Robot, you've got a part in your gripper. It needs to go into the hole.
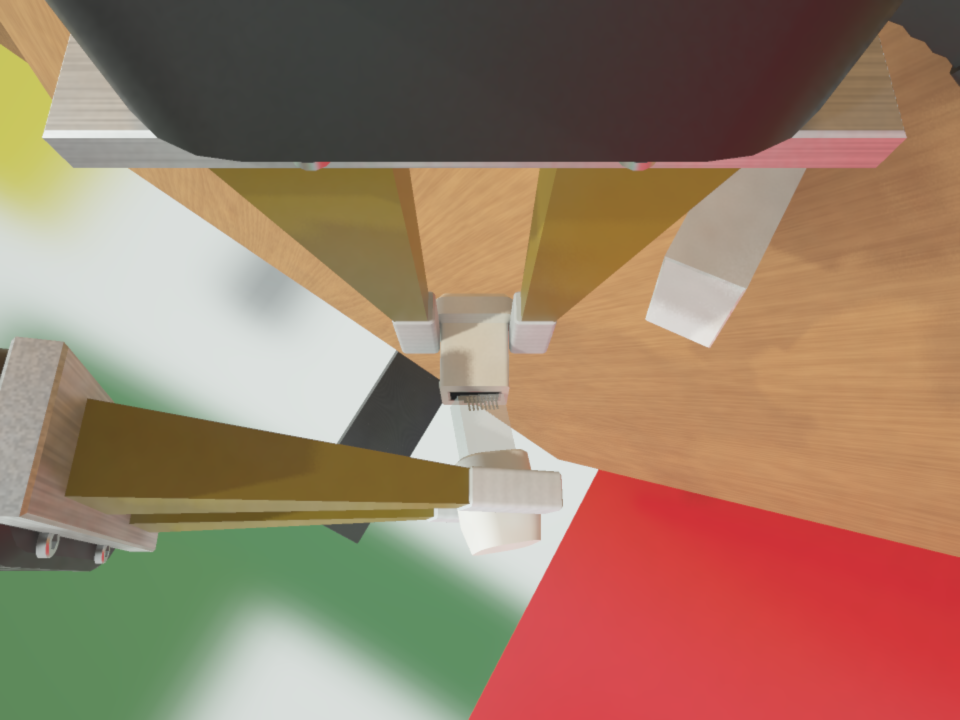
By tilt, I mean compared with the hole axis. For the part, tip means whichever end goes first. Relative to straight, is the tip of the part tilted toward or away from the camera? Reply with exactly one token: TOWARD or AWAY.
AWAY
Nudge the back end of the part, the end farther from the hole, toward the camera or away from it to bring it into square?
Away from it
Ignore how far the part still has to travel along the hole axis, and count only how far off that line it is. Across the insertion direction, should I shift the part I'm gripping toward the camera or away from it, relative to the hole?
I should shift it away from the camera.
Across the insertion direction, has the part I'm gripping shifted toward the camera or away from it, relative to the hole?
It has shifted toward the camera.
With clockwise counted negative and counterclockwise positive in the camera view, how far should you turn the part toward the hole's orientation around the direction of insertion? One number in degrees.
+19°
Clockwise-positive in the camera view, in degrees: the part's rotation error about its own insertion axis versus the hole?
19°
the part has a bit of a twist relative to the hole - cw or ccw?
cw
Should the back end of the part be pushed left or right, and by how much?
Left, 11°
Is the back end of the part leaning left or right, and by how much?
Right, 11°
